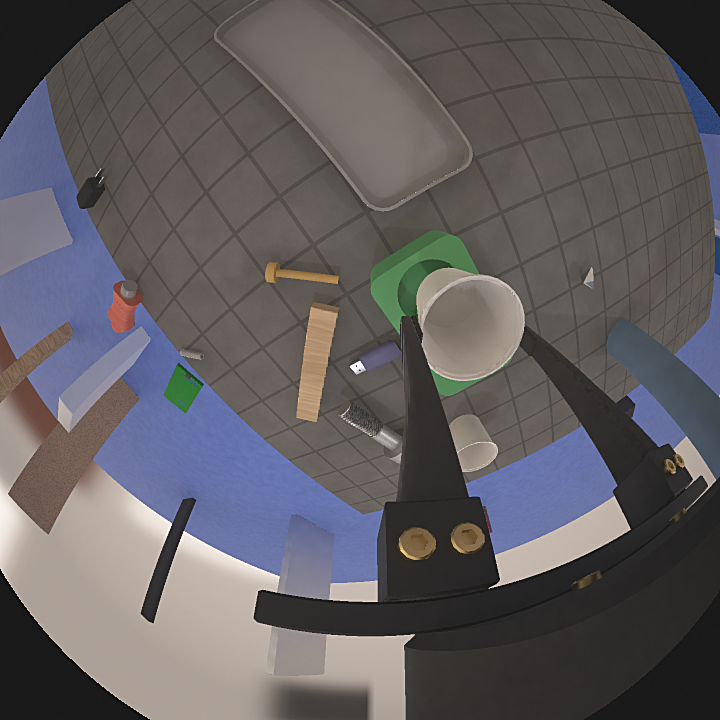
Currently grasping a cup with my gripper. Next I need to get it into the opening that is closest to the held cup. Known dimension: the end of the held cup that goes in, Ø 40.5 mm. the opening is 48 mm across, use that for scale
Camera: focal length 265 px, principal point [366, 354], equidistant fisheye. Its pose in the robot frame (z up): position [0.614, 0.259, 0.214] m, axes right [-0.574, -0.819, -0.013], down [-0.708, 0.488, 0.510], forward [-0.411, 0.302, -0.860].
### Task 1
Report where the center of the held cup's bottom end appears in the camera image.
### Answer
[447, 299]
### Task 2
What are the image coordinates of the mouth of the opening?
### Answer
[432, 293]
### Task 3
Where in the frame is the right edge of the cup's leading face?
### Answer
[476, 300]
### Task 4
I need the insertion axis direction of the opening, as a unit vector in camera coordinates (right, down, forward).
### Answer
[0.01, -0.51, 0.86]
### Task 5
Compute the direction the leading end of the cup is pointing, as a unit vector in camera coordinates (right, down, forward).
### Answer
[0.01, -0.50, 0.87]
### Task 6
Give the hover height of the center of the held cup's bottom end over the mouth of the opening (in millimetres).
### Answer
16.1 mm
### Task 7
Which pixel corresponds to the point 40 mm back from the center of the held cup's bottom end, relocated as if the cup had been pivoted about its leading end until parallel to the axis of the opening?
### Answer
[468, 325]
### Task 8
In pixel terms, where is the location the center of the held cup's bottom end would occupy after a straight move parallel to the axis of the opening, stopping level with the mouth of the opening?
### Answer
[441, 291]
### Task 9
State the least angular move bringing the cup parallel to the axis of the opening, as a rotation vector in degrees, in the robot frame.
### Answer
[0, -1, 0]
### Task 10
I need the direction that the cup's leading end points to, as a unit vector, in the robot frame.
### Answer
[-0.01, 0.01, -1.00]
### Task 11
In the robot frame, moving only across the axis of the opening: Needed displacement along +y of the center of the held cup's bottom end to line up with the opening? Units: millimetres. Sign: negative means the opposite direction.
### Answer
+6.4
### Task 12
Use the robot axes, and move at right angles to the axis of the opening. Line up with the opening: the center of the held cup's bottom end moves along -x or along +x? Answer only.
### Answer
+x
